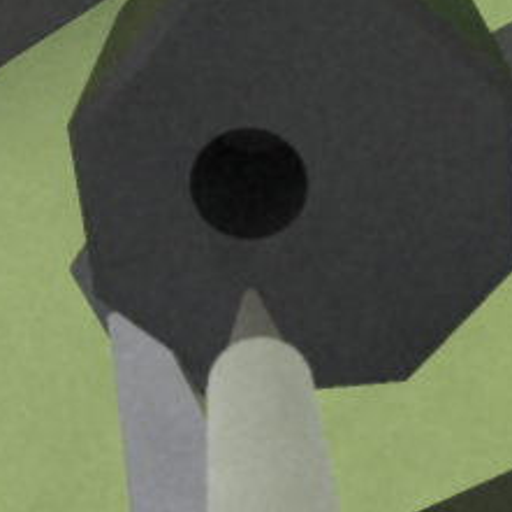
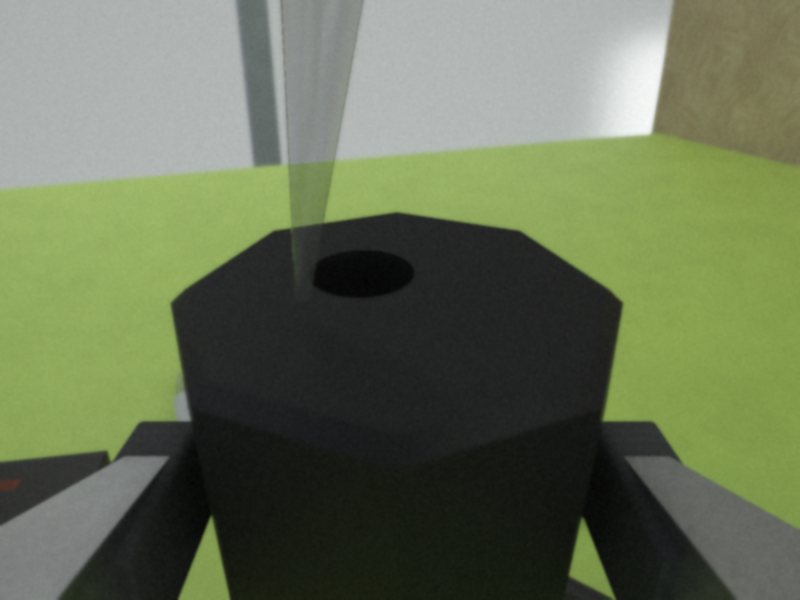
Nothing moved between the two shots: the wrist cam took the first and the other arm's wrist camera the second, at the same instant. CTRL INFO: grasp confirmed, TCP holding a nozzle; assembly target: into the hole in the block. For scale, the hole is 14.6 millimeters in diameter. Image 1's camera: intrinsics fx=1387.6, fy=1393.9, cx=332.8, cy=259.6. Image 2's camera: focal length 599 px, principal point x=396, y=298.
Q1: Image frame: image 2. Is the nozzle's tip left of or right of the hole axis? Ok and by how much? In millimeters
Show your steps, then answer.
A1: Tip at x=302, y=298, hole at x=361, y=272
Gap along the axis ≈ 2.7 mm
Pushed straight in, it lands at x=304, y=317
Its miss has a component of 59.7 px left
Scale that way ≈ 7.81 px/mm
Offset = 59.7 / 7.81 = 7.6 mm
Answer: left, 7.6 mm

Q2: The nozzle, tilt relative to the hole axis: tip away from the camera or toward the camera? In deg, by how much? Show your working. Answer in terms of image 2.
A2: If it were straight, the nozzle would be seen about 61° from end-on
It's seen about 67° from end-on
Its back end leans 67 - 61 = 6° away from the camera, so its tip points toward the camera
Answer: toward, 6°

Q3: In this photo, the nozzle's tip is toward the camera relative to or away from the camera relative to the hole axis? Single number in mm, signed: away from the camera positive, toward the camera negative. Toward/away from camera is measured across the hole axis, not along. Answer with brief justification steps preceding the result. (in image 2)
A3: Image 2: tip at x=302, y=298, hole at x=361, y=272
Image 1: tip at x=250, y=295, hole at x=248, y=184
Let g be the gap along the axis, d the offset away from image 2's camera, and s the offset to the right in image 2
s ≈ -7.6 mm
In image 2 it looks -2.8 mm out along the axis: 0.89 g + 0.45 d + 0.02 s = -2.8
In image 1 it looks 13.7 mm out along the axis: 0.35 g - 0.73 d - 0.58 s = 13.7
Solving: g = 2.8 mm, d = -11.4 mm
Answer: -11.4
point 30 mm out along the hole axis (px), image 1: x=242, y=286
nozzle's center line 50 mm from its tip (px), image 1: x=266, y=446
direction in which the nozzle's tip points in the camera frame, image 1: [-0.09, -0.25, 0.97]
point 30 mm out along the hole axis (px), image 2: x=353, y=35
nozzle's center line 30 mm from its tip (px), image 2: x=320, y=18
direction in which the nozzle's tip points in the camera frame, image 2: [-0.12, 0.92, 0.38]
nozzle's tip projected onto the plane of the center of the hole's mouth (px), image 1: x=251, y=286

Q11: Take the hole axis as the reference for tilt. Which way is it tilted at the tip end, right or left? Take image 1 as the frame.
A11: left

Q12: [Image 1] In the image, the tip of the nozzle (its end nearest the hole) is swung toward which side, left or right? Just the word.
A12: left
